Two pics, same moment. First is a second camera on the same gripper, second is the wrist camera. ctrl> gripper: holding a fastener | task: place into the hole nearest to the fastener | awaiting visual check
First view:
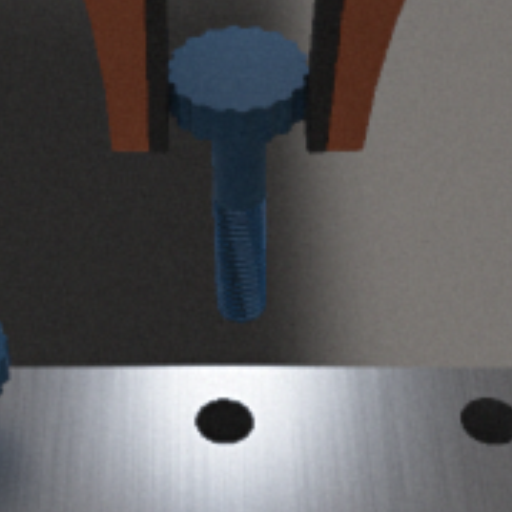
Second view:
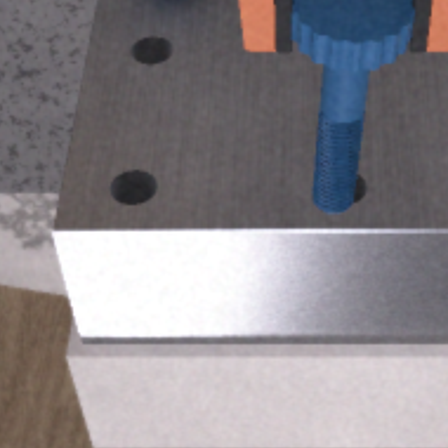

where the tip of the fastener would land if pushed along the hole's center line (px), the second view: (331, 240)
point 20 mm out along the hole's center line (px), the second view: (347, 88)
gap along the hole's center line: 8.9 mm
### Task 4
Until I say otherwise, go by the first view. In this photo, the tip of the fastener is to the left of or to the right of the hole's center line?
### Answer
right
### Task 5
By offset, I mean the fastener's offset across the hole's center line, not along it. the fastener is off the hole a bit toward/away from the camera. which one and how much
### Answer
away, 10.7 mm
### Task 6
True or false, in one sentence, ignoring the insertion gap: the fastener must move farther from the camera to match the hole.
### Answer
False, it must not move farther from the camera.
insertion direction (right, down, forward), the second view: [0.00, 0.64, 0.77]
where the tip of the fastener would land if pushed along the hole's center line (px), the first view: (238, 355)
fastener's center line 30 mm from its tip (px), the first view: (238, 102)
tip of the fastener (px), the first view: (241, 306)
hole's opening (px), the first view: (224, 421)
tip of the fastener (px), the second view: (332, 198)
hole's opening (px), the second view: (343, 187)
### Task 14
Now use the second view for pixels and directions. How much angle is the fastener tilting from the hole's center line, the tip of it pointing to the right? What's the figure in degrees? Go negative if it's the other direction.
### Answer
-3
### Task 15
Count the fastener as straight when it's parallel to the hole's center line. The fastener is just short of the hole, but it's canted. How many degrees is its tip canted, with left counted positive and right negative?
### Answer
+3°
